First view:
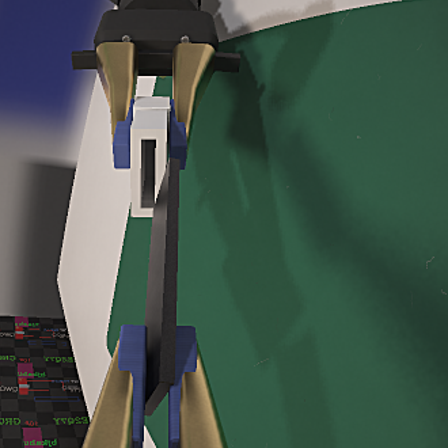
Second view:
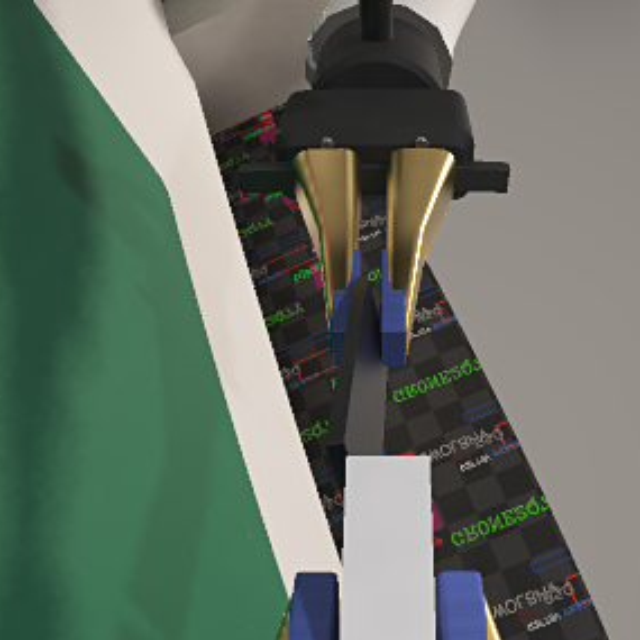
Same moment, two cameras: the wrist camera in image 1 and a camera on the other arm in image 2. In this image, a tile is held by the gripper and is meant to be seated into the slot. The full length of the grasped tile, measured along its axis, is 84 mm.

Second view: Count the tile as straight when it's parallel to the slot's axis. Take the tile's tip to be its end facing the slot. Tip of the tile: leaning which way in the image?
Left
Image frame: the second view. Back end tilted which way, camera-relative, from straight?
Away from the camera.
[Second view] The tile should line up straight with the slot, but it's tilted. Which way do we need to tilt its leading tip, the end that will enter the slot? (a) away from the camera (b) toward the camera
a
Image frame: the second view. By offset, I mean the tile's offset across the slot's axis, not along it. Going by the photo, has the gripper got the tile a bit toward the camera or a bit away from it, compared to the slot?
A bit away from the camera, 2.7 mm.
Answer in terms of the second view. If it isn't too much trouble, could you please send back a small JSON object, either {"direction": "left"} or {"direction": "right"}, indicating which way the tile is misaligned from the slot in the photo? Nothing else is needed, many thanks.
{"direction": "left"}
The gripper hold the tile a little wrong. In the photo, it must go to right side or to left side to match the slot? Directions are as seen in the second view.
Right side
